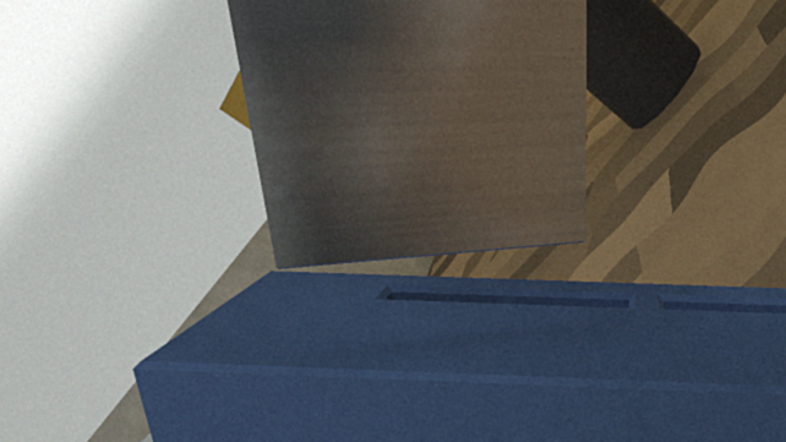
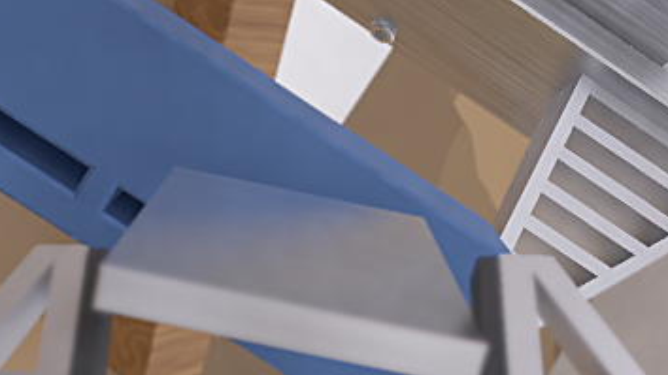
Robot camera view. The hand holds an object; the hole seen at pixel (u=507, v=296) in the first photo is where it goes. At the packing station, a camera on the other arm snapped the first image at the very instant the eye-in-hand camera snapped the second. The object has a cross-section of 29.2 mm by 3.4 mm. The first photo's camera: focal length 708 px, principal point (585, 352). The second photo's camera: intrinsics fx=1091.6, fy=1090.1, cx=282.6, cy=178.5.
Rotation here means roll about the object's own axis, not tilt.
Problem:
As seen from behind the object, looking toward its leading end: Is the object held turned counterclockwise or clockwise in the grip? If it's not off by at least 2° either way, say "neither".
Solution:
Clockwise

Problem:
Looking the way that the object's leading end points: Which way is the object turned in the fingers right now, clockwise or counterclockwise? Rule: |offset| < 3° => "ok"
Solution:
Clockwise

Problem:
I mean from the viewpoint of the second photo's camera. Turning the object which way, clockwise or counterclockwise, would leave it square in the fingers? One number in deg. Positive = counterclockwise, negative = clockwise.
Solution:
11
